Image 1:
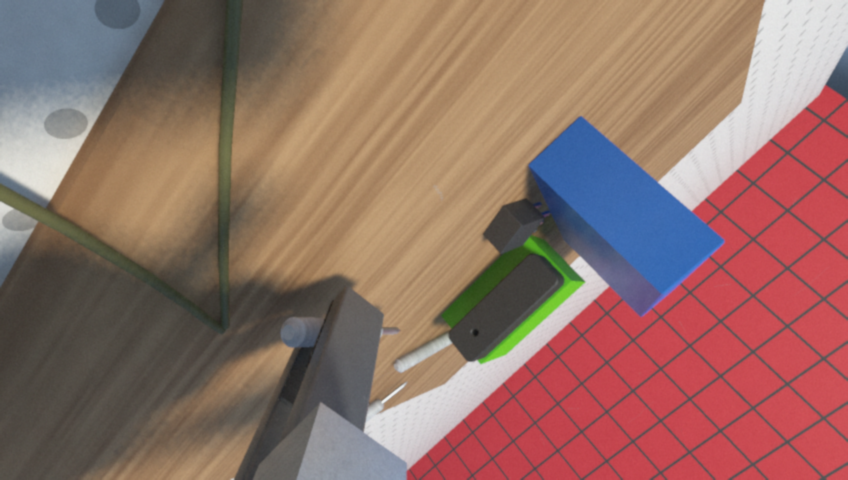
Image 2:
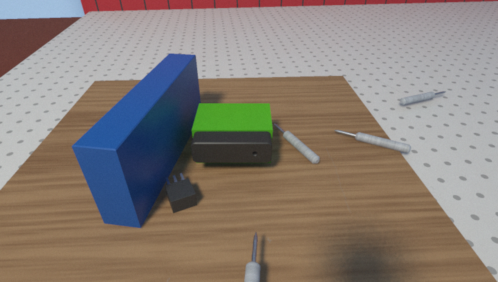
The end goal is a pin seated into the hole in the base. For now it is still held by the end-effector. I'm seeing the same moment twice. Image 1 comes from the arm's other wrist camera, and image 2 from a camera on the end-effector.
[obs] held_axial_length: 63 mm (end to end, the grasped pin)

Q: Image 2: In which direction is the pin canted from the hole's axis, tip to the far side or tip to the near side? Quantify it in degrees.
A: 0°

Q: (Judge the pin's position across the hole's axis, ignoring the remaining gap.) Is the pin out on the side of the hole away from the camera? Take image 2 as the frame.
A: Yes

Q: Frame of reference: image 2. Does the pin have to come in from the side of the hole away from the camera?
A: Yes

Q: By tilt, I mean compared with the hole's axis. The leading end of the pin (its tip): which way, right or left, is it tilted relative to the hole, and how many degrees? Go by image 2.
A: Right, 5°

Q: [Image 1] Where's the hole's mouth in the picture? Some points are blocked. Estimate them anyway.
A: [474, 332]

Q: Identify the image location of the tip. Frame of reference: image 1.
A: [400, 330]

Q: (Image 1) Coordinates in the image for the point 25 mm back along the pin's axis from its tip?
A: [365, 331]

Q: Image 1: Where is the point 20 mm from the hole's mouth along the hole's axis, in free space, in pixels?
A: [457, 335]

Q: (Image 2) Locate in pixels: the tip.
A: [256, 231]

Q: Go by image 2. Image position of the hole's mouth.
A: [254, 153]

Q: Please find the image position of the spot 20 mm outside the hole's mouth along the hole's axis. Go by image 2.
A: [255, 172]

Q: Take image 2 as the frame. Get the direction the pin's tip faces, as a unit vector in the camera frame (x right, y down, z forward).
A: [0.09, -0.58, 0.81]

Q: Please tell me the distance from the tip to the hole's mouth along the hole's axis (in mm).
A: 62.0

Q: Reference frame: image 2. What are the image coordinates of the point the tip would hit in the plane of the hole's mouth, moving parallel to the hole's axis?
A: [254, 161]

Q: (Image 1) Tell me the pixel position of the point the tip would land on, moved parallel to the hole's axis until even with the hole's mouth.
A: [465, 320]

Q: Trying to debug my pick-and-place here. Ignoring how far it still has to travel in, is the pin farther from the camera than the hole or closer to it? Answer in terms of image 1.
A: Farther

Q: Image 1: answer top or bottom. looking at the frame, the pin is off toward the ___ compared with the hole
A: top

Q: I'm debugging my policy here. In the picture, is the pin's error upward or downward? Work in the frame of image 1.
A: Upward
